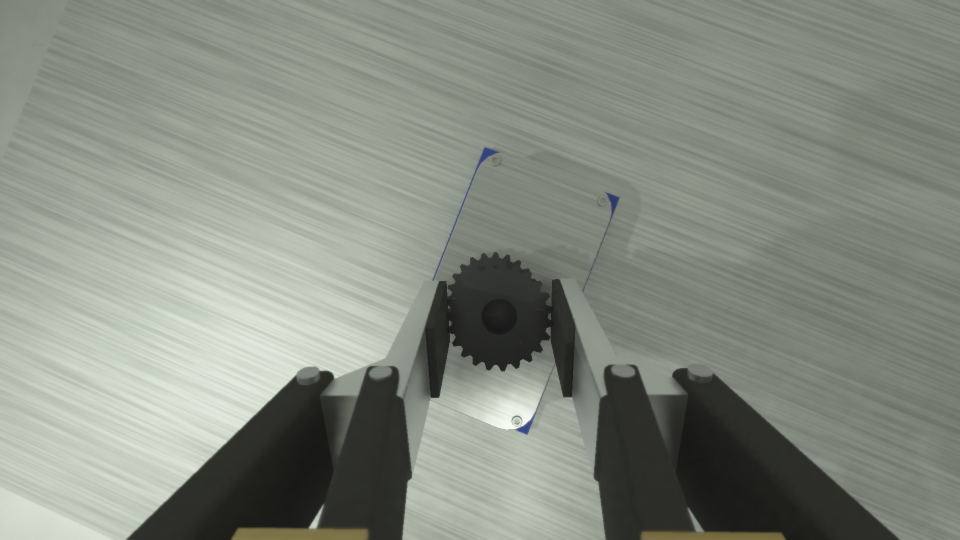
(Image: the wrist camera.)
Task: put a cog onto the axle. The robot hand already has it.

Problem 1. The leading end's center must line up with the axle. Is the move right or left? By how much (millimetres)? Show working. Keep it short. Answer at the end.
Leading end at (499, 314), axle at (492, 300)
Gap along the axis ≈ 1.8 mm
Pushed straight on, it lands at (499, 314)
Its miss has a component of 7.2 px right
Scale that way ≈ 2.95 px/mm
Offset = 7.2 / 2.95 = 2.4 mm
Final answer: 2.4 mm left
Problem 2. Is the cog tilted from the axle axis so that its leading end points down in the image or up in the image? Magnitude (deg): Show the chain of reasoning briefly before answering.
Leading end at (499, 314)
10 mm back along its center line: (499, 317)
If it were straight, that would be at (498, 317)
The difference has a component of 0.1 px up in the image
At about 3.21 px/mm, that's 0.1 / 3.21 = 0.0 mm
Its rear end leans asin(0.0 / 10) = 0° that way
Final answer: 0°
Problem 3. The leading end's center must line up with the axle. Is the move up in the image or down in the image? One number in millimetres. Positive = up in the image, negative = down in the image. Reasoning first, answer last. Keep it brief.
Leading end at (499, 314), axle at (492, 300)
Gap along the axis ≈ 1.8 mm
Pushed straight on, it lands at (499, 314)
Its miss has a component of 14.1 px down in the image
Scale that way ≈ 2.95 px/mm
Offset = 14.1 / 2.95 = 4.8 mm
Final answer: 4.8
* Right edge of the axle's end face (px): (508, 300)
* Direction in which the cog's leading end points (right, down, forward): [0.04, 0.03, 1.00]
